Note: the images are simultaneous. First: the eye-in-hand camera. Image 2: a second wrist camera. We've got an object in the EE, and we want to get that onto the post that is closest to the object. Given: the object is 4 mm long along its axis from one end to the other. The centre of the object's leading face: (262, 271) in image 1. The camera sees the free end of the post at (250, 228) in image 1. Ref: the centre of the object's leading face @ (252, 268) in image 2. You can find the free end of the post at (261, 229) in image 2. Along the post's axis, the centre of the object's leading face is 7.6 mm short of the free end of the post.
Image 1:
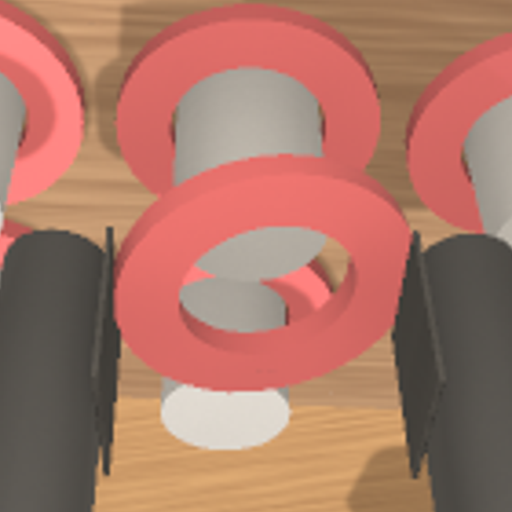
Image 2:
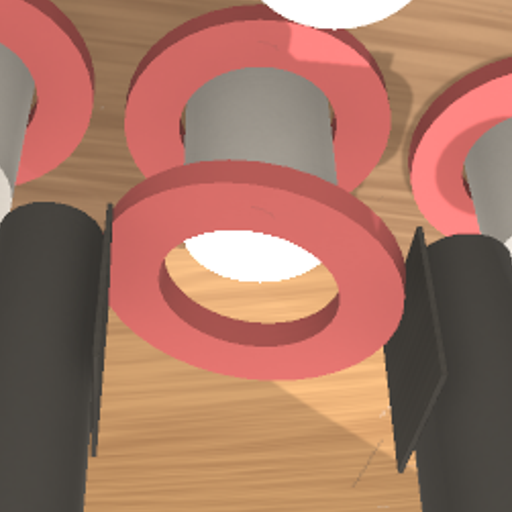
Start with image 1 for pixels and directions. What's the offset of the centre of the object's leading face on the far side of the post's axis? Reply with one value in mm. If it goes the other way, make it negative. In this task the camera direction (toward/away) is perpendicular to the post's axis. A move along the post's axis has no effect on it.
1
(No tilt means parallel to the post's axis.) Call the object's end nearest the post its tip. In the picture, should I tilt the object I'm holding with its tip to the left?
No
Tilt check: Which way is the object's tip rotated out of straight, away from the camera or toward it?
The tip is rotated 3° away from the camera.
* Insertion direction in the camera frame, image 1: [0.00, -0.72, 0.69]
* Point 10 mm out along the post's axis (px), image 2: (264, 285)
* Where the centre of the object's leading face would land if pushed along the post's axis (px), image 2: (251, 226)
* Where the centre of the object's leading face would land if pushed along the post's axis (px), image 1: (261, 231)
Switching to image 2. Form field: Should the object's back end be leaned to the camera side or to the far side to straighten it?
The back end should be leaned 2° to the camera side.
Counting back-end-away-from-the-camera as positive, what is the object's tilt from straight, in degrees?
2 degrees
